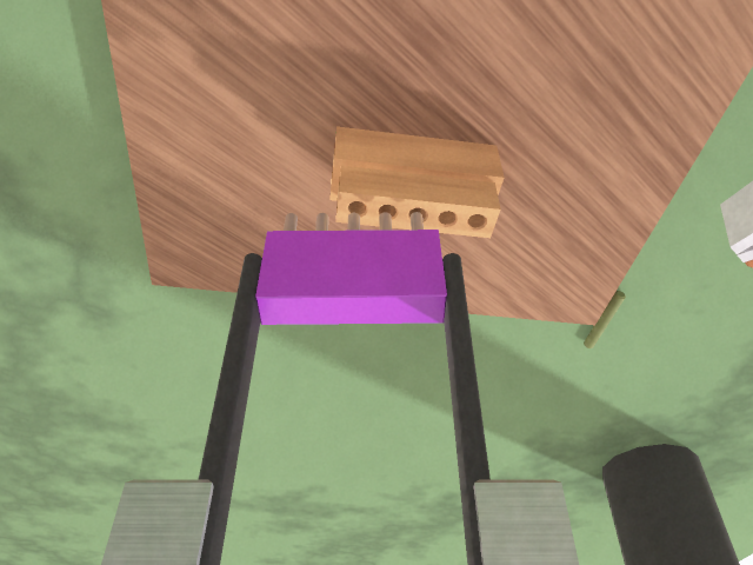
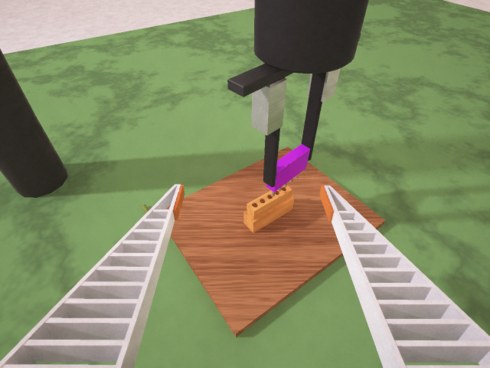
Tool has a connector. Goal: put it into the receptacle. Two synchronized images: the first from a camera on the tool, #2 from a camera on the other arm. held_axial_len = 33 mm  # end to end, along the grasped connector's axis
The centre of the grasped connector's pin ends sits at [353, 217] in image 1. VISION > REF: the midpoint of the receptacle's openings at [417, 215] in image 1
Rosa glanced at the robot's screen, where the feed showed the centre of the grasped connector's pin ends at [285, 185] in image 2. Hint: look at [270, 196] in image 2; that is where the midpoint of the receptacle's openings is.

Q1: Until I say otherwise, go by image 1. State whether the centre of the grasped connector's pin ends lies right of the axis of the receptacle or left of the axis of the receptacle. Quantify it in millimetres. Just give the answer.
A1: Left, 16 mm

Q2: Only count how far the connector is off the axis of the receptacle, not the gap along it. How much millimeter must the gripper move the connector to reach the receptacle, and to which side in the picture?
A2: 16 mm to the right

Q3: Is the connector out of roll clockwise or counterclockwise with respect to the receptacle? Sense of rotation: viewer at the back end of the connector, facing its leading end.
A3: Counterclockwise

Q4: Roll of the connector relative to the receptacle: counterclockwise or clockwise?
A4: Counterclockwise

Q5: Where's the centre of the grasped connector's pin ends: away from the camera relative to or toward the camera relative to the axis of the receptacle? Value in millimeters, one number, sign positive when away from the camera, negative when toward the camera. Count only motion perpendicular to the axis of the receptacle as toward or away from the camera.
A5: -3

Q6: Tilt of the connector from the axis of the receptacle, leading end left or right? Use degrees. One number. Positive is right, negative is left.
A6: -1

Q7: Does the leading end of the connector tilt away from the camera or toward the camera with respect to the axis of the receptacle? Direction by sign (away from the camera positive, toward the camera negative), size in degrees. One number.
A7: 2

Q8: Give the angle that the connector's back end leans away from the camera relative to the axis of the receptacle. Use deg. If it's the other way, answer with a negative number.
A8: -2
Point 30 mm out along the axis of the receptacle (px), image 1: [423, 300]
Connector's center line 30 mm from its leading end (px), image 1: [352, 301]
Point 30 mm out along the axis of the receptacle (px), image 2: [272, 170]
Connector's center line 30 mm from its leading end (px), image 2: [289, 160]
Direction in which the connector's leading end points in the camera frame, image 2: [-0.01, 0.68, 0.74]
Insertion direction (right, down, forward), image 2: [0.01, 0.70, 0.71]
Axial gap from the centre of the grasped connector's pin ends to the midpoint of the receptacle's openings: 3 mm
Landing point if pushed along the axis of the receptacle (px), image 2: [285, 188]
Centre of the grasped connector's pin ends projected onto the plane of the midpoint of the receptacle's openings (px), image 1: [354, 208]

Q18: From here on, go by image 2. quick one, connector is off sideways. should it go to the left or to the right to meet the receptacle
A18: to the left

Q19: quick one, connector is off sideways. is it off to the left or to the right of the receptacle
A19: to the right
